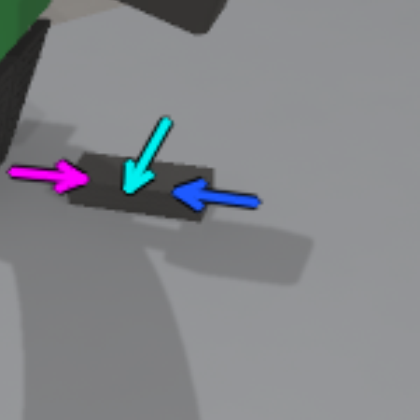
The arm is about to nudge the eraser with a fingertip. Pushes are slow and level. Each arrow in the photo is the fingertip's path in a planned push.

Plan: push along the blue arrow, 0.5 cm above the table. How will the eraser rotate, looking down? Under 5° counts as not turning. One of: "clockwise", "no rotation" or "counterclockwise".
no rotation
